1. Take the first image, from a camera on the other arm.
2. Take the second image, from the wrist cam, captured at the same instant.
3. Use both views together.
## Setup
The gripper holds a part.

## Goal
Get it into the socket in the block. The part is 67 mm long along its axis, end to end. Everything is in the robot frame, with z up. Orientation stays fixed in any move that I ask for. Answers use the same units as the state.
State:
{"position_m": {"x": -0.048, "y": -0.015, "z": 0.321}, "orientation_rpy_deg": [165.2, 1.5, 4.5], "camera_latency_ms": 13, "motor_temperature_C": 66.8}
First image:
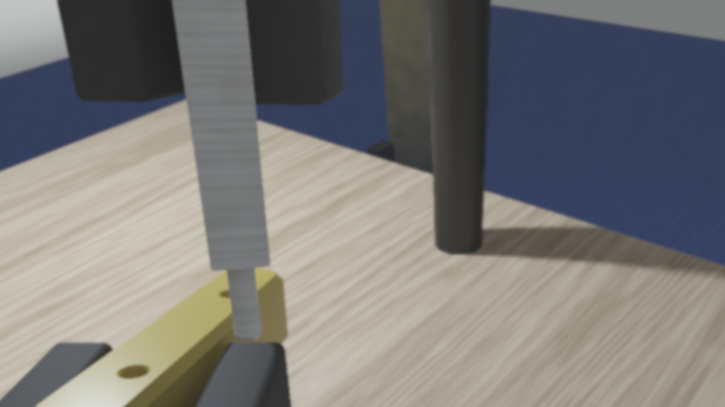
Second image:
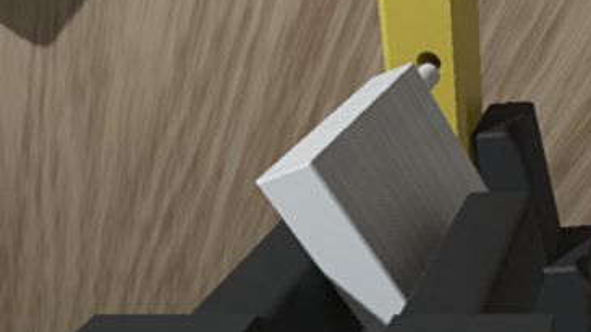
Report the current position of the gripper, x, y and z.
{"x": -0.048, "y": -0.015, "z": 0.321}
